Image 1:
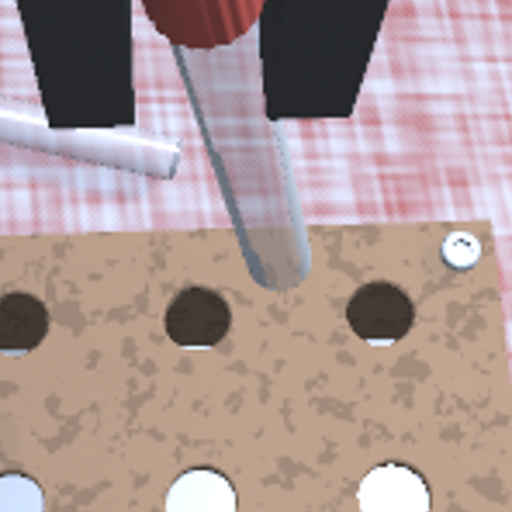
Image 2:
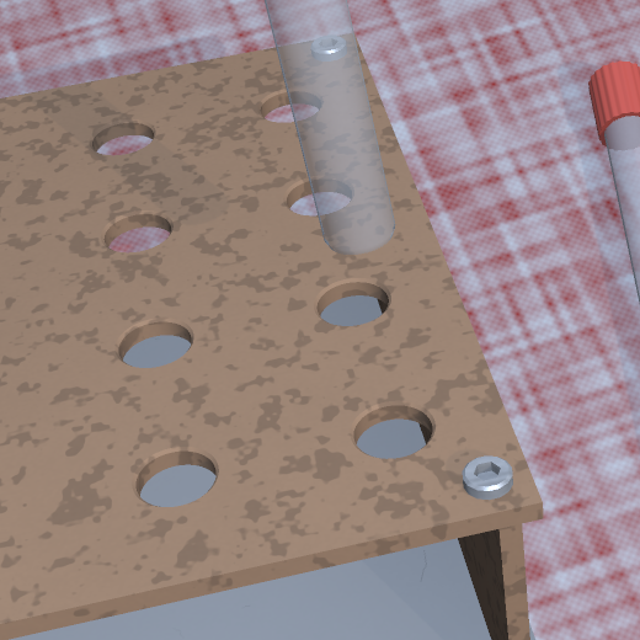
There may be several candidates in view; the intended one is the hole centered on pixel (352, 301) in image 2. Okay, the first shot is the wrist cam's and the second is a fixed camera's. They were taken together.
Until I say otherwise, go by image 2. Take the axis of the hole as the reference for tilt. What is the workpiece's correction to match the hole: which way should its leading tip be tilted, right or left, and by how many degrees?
Left, 4.3 degrees
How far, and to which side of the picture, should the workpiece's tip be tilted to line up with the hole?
4.3° to the left
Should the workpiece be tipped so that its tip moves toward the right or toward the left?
Its tip should move toward the left.
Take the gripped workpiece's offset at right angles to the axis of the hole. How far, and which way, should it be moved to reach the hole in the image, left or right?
2 mm left
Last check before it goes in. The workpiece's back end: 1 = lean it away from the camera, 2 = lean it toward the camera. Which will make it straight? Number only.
2
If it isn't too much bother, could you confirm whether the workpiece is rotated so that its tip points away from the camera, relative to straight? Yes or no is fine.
No
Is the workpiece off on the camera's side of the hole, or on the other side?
the camera's side
